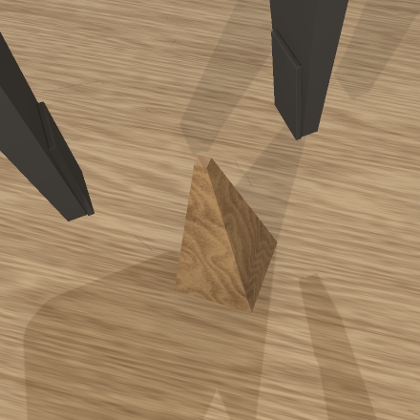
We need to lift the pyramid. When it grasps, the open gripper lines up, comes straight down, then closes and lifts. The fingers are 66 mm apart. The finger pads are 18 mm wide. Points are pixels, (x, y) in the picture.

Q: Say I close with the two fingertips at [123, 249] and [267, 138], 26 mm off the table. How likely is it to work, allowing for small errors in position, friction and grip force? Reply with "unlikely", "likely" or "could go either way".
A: unlikely
